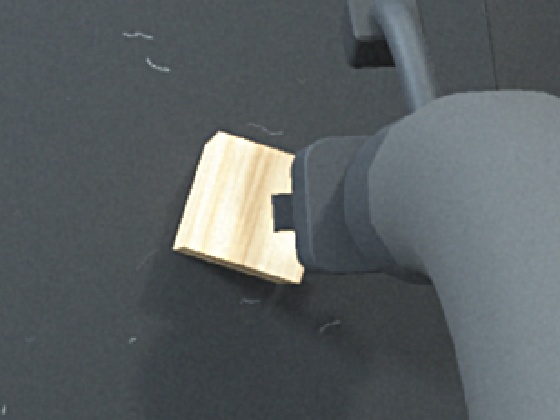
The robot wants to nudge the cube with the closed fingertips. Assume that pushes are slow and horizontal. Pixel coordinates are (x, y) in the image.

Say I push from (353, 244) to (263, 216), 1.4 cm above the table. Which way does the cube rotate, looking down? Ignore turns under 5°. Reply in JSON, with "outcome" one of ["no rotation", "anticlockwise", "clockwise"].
{"outcome": "no rotation"}
